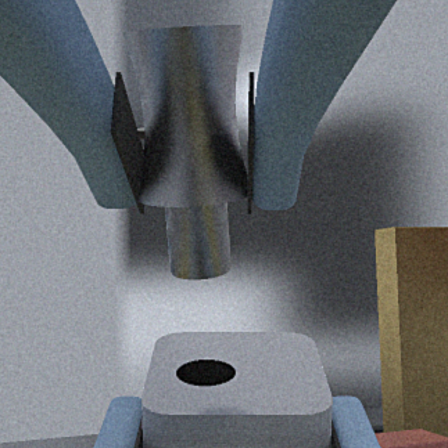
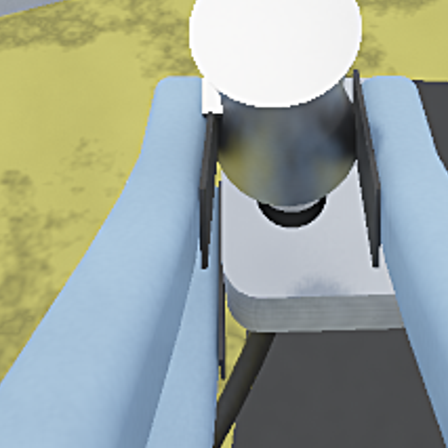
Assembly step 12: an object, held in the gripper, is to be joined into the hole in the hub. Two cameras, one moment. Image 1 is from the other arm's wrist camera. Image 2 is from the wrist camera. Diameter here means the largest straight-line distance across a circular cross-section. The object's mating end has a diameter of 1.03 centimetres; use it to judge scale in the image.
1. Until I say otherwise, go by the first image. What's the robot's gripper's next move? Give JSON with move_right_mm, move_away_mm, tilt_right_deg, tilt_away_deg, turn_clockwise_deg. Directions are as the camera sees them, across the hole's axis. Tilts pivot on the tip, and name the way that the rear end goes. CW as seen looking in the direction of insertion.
{"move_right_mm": 0.7, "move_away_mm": 6.6, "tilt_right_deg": 3, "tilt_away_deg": 0, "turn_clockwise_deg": 0}
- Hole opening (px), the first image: (205, 372)
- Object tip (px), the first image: (200, 270)
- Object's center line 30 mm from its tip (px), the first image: (187, 89)
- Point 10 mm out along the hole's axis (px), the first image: (205, 322)
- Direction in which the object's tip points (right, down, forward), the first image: [0.06, 0.97, 0.25]
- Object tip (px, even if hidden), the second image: (291, 175)
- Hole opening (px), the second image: (291, 191)
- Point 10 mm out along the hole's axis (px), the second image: (291, 165)
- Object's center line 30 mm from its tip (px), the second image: (279, 67)
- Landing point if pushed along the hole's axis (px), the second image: (289, 234)
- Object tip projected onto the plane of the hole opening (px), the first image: (202, 389)
